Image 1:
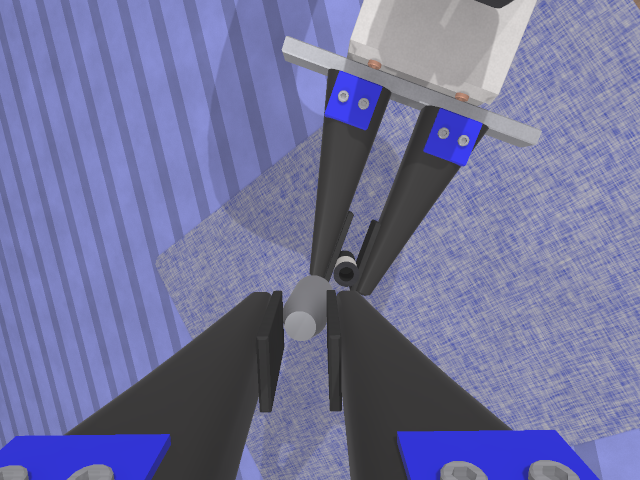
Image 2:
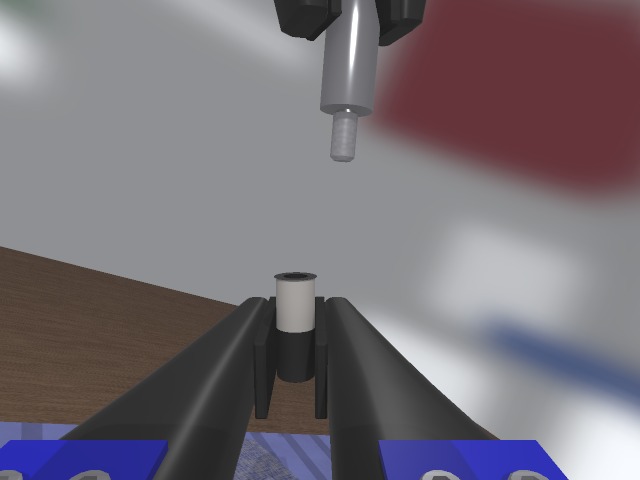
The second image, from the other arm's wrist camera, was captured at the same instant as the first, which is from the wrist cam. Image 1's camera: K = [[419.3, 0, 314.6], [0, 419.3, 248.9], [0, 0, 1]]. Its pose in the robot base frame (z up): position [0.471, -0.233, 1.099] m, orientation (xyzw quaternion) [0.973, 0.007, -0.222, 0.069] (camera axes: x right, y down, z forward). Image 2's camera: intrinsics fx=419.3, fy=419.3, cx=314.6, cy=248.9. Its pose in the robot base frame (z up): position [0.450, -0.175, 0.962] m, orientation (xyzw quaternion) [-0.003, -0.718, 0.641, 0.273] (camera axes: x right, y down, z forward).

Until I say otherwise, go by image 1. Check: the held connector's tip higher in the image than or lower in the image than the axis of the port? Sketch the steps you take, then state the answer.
Tip at [318, 283], port at [346, 274]
Gap along the axis ≈ 26.3 mm
Pushed straight in, it lands at [320, 264]
Its miss has a component of 9.2 px toward the top of the picture
Scale that way ≈ 2.53 px/mm
Offset = 9.2 / 2.53 = 3.6 mm
Answer: Higher
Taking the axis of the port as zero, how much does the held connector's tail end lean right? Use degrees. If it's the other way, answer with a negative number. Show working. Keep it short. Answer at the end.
Tip at [318, 283]
30 mm back along its center line: [303, 317]
If it were straight, that would be at [314, 316]
The difference has a component of 10.2 px left
At about 3.96 px/mm, that's 10.2 / 3.96 = 2.6 mm
Its tail end leans asin(2.6 / 30) = 5° that way, so its tip points right
Answer: -5
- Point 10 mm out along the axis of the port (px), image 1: [347, 281]
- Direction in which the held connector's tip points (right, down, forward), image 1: [0.13, -0.20, 0.97]
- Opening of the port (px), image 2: [295, 276]
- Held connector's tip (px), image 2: [341, 161]
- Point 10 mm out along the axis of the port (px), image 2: [295, 233]
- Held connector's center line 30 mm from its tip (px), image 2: [353, 21]
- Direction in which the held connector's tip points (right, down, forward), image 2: [-0.08, 0.99, 0.09]
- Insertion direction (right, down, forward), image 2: [0.00, 0.99, 0.13]
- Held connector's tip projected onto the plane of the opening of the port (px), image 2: [341, 276]
